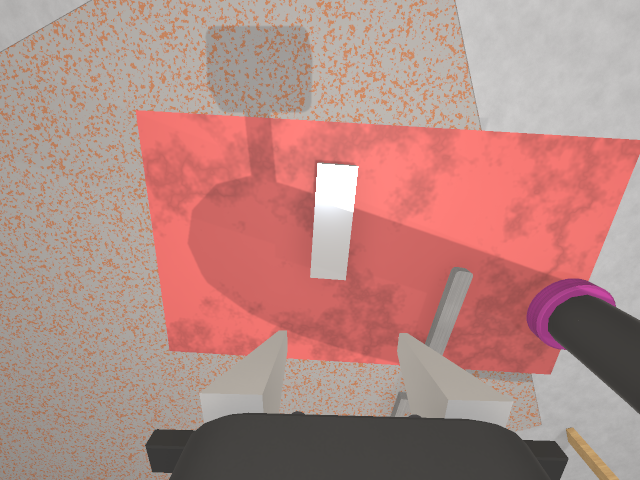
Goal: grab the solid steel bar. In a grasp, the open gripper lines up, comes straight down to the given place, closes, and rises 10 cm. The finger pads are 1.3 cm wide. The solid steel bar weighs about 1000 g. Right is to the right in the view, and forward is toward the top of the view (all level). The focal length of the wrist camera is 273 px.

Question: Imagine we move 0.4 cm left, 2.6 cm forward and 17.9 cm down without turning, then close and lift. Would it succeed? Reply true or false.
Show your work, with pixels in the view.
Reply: Open fingertips: (304, 214) and (356, 214)
Their height above the table: 0.7 cm
Way in: clear.
The fingers overlap it by 1.8 cm from their tips.
Width at the pads: 4.0 cm
Once gripped, the pads press on it head-on.
Weight: about 1000 g
Center of mass: (332, 222), 0.8 cm horizontally from the middle of where it's gripped
The pads can hold that.
Answer: true
